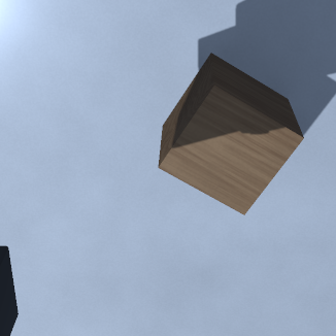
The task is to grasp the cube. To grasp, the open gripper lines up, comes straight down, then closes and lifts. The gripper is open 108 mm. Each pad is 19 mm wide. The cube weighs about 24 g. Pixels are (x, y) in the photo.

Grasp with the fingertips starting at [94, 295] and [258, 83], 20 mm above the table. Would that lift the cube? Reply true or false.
true
